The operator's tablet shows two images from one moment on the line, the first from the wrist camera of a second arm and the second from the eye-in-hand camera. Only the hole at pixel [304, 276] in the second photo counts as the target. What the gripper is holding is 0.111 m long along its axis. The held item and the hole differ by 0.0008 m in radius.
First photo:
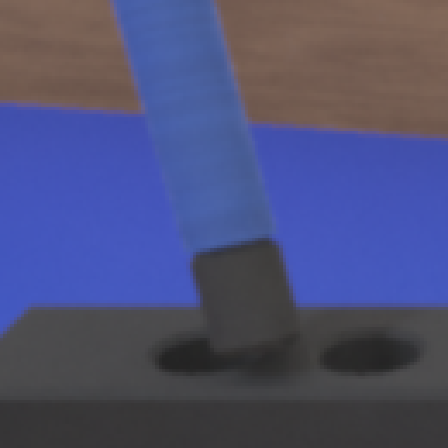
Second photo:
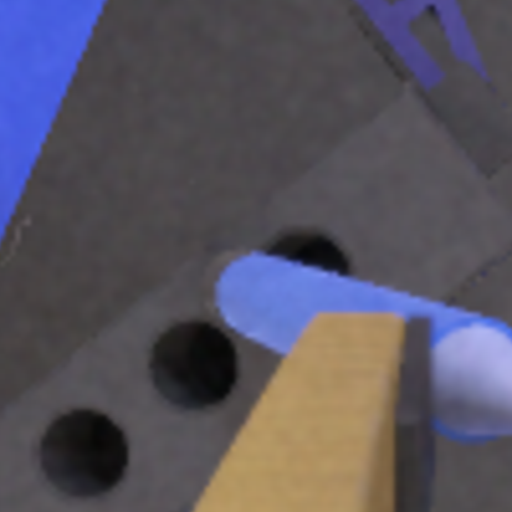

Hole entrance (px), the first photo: (207, 350)
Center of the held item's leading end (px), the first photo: (261, 349)
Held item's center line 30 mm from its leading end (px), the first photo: (178, 53)
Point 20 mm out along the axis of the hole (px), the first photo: (175, 165)
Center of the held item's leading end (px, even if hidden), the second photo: (238, 287)
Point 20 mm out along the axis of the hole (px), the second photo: (284, 274)
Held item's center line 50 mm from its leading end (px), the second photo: (342, 328)
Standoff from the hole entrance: 2 mm
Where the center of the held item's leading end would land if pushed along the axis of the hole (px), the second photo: (240, 287)
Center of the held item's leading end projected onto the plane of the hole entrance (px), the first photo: (263, 364)
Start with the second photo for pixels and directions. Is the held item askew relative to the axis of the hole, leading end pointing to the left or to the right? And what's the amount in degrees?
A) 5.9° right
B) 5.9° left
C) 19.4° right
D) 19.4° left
D
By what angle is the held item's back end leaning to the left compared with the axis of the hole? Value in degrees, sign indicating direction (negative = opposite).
-19.4
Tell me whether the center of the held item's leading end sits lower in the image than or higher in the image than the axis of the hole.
Lower
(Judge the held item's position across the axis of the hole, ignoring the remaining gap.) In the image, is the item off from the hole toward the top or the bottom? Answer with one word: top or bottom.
bottom
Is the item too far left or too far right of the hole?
left
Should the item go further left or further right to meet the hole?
right
